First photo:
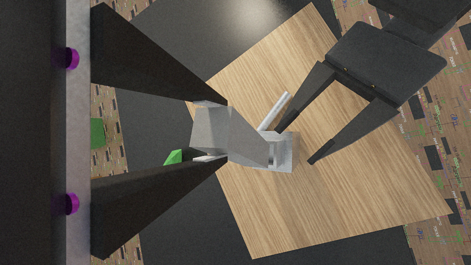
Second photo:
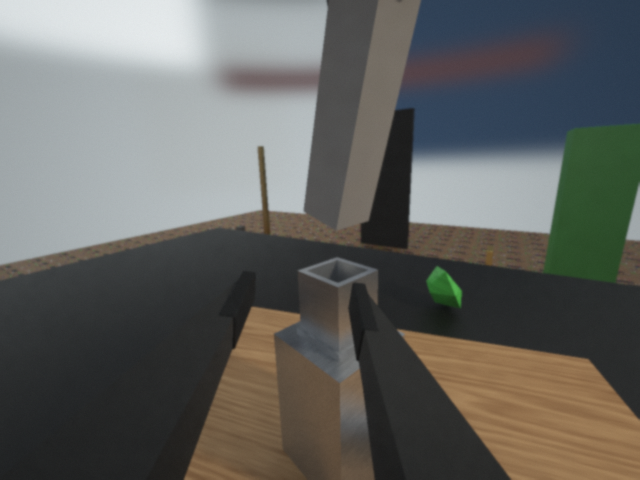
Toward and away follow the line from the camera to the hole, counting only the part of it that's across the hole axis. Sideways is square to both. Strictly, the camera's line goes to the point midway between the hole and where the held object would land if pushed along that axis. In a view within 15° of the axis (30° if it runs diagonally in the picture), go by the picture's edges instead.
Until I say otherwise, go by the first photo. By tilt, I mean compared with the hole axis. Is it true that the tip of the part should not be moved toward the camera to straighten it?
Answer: No
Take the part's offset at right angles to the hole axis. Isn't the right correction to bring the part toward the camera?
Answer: No
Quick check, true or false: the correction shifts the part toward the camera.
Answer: False
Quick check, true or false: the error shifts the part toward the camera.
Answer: True
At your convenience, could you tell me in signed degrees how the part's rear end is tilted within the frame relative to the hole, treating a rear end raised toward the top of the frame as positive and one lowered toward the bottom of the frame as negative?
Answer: +14°
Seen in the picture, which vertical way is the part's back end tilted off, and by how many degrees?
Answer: Up, 14°
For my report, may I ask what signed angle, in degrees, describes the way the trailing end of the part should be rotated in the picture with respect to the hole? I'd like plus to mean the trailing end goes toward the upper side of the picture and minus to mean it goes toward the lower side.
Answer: -14°
